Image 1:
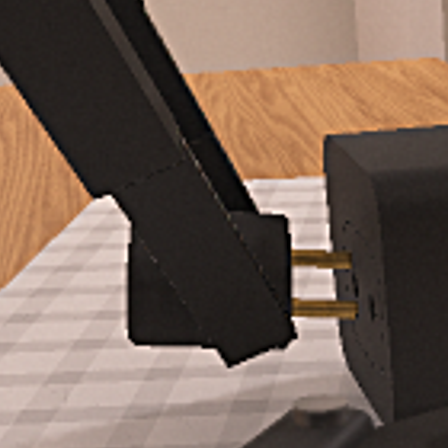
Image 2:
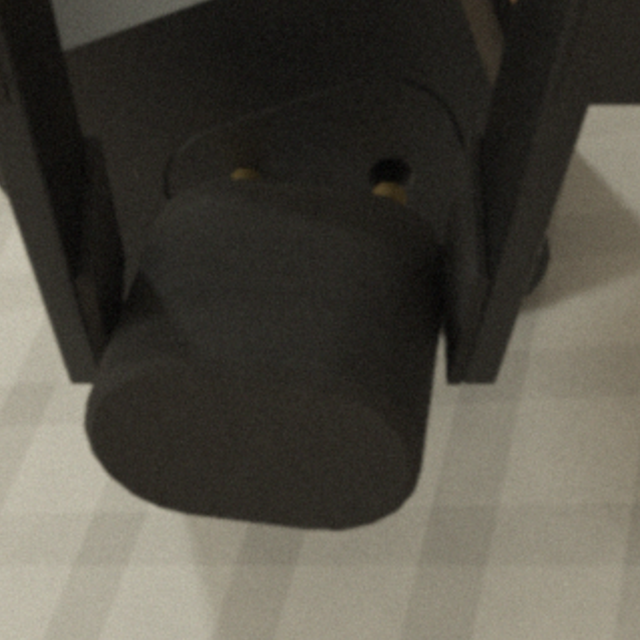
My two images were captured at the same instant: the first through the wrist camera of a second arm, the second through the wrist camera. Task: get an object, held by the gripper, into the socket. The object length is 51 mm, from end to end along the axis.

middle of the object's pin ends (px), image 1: (354, 284)
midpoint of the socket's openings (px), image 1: (363, 296)
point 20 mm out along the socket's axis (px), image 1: (280, 306)
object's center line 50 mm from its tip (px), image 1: (136, 275)
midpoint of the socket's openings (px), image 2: (324, 196)
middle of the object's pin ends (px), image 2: (318, 187)
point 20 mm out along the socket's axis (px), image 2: (327, 298)
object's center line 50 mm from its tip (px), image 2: (250, 447)
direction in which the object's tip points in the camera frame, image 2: [0.16, -0.64, 0.75]
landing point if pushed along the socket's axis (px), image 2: (318, 178)
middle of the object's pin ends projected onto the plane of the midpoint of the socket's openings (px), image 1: (362, 283)

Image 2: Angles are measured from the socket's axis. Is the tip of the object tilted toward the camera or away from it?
away

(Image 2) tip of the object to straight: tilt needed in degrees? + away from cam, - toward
-5.1°

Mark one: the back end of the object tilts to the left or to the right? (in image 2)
left

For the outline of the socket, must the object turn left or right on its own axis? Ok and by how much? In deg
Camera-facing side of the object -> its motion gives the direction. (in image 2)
left, 22.1°

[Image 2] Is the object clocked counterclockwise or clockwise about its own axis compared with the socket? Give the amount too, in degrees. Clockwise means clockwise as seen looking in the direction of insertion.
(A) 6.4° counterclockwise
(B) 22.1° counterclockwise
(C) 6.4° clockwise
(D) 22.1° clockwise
D

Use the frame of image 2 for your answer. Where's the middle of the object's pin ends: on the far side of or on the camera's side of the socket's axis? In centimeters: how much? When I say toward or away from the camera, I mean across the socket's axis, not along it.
camera's side, 0.3 cm

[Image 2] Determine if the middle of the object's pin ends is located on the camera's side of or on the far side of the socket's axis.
camera's side
